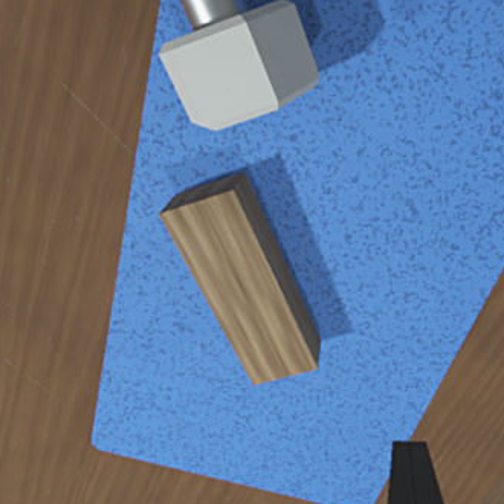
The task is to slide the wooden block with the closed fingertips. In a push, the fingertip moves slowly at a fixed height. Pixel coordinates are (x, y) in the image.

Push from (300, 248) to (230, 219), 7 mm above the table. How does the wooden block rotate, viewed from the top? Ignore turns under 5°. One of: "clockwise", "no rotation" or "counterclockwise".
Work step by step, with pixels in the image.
In the image, it goes mostly left.
The center of mass is at (249, 284). Projected to the push's height, it's at (251, 279).
The push's line passes above the center of mass.
Pushing left, above the center of mass, turns it counterclockwise.
Answer: counterclockwise
